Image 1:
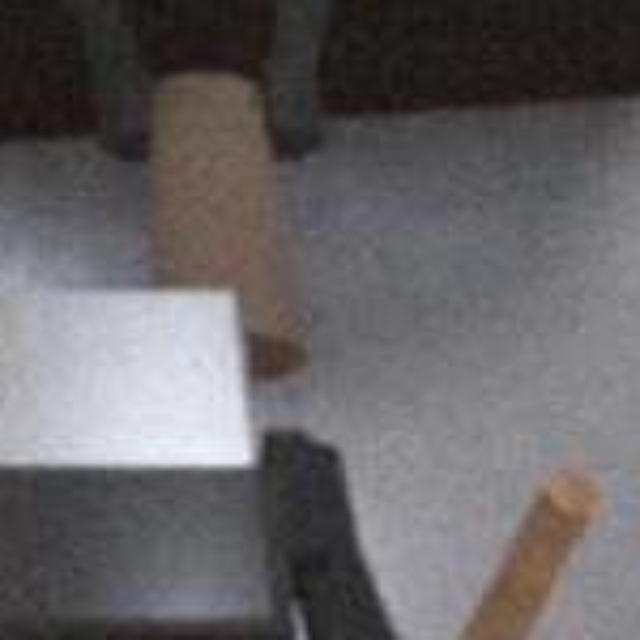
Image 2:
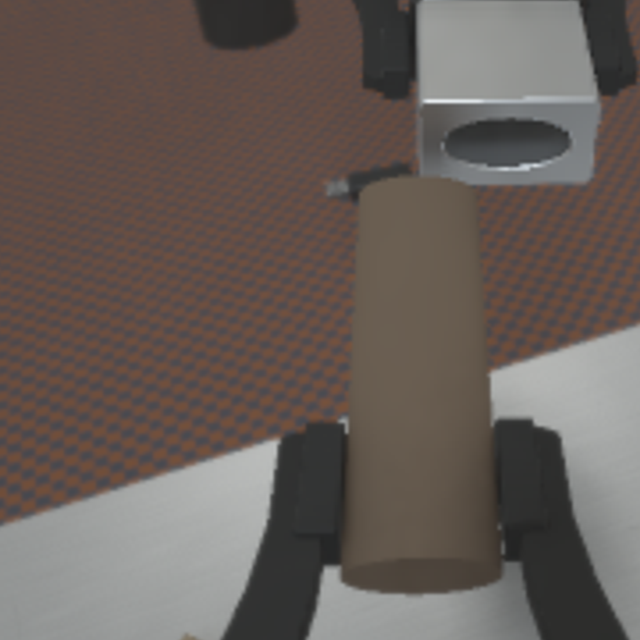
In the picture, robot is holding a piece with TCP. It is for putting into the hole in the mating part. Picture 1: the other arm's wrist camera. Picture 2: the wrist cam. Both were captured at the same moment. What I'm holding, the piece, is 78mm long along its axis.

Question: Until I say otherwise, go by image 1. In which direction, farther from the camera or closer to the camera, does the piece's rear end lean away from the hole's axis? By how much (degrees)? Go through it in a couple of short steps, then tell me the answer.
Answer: Tip at (231, 358)
50 mm back along its center line: (212, 172)
If it were straight, that would be at (210, 177)
The difference has a component of 4.9 px closer to the camera
At about 4.85 px/mm, that's 4.9 / 4.85 = 1.0 mm
Its rear end leans asin(1.0 / 50) = 1° that way, so its tip points farther from the camera
Answer: 1 deg closer
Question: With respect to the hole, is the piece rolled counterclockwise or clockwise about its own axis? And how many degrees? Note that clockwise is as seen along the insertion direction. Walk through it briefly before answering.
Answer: Across its tip, its midline runs from (156, 358) to (306, 358)
Matched to the hole, that would run from (156, 358) to (306, 358)
So it's rolled about 0°
Answer: 0 deg
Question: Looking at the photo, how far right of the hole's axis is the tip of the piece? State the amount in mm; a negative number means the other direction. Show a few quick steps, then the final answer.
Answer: Tip at (231, 358), hole at (113, 352)
Gap along the axis ≈ 6.7 mm
Pushed straight in, it lands at (235, 389)
Its miss has a component of 119.4 px right
Scale that way ≈ 7.24 px/mm
Offset = 119.4 / 7.24 = 16.5 mm
Answer: 16.5
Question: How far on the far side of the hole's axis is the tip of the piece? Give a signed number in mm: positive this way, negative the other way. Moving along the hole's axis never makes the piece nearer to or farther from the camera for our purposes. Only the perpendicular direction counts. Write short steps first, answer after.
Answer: Image 1: tip at (231, 358), hole at (113, 352)
Image 2: tip at (418, 195), hole at (507, 144)
Let g be the gap along the axis, d the offset away from image 1's camera, and s the offset to the right in image 1
s ≈ 16.5 mm
In image 1 it looks -0.8 mm out along the axis: 0.63 g - 0.78 d + 0.06 s = -0.8
In image 2 it looks 7.6 mm out along the axis: 0.65 g + 0.75 d - 0.15 s = 7.6
Solving: g = 6.7 mm, d = 7.7 mm
Answer: 7.7
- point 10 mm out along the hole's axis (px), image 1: (113, 308)
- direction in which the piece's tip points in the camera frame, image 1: [0.01, 0.55, -0.84]
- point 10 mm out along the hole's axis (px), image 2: (511, 180)
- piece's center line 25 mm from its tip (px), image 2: (419, 292)
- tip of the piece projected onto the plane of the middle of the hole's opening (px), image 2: (417, 171)
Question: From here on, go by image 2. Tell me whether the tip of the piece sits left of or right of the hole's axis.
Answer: left
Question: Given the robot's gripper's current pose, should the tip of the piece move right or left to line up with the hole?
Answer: right
